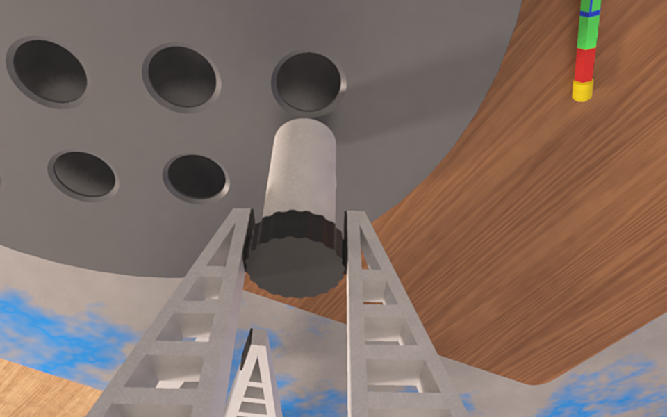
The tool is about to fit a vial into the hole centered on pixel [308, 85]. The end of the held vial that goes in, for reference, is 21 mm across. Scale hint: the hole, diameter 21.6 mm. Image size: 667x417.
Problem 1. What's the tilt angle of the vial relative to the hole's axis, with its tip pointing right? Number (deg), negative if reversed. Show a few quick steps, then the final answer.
Tip at (305, 142)
50 mm back along its center line: (296, 255)
If it were straight, that would be at (306, 247)
The difference has a component of 10.8 px left
At about 3.73 px/mm, that's 10.8 / 3.73 = 2.9 mm
Its rear end leans asin(2.9 / 50) = 3° that way, so its tip points right
=> 3
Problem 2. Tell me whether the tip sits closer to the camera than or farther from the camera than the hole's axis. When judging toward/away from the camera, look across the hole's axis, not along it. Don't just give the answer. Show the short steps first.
Tip at (305, 142), hole at (308, 85)
Gap along the axis ≈ 7.2 mm
Pushed straight in, it lands at (305, 130)
Its miss has a component of 45.8 px farther from the camera
Scale that way ≈ 2.59 px/mm
Offset = 45.8 / 2.59 = 17.7 mm
=> farther
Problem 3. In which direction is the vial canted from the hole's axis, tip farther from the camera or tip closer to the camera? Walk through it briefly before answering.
Tip at (305, 142)
50 mm back along its center line: (296, 255)
If it were straight, that would be at (306, 247)
The difference has a component of 8.1 px farther from the camera
At about 2.58 px/mm, that's 8.1 / 2.58 = 3.1 mm
Its rear end leans asin(3.1 / 50) = 4° that way, so its tip points closer to the camera
=> closer
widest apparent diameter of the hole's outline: 65 px
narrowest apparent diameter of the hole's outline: 59 px
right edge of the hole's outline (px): (341, 84)
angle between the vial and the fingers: 0°
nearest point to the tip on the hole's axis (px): (309, 95)
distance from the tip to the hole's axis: 17.8 mm
